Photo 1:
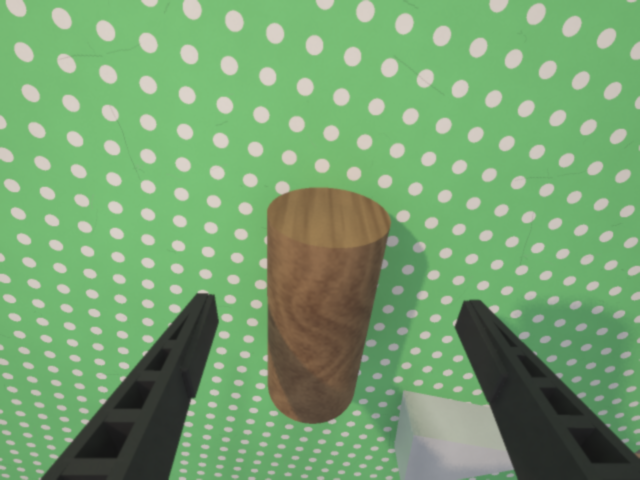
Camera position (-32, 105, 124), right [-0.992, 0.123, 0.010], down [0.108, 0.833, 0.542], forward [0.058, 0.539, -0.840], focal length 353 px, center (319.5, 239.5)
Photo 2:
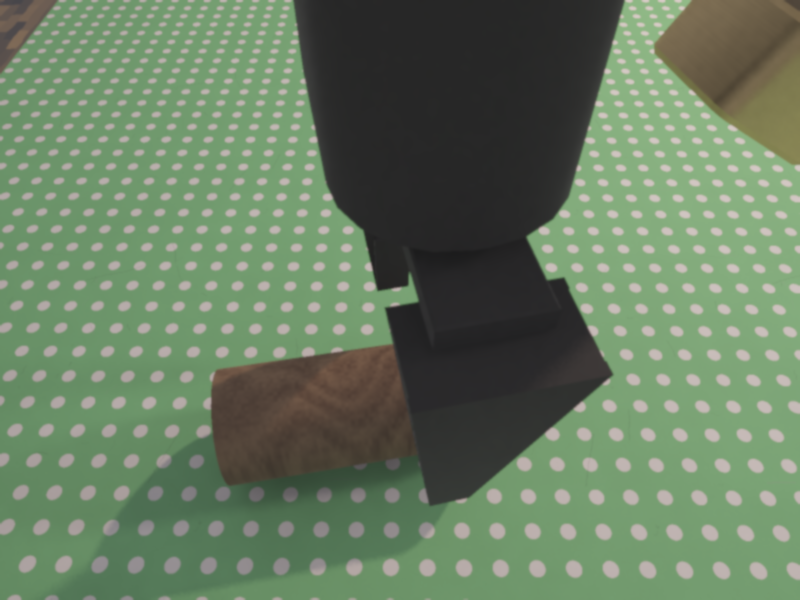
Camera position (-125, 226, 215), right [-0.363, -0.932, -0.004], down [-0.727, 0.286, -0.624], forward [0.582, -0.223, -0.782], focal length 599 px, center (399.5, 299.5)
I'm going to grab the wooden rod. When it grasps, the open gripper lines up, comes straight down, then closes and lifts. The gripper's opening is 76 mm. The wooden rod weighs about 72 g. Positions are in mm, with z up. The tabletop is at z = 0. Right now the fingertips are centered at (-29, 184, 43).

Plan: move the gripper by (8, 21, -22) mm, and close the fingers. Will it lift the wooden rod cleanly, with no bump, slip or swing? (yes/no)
yes
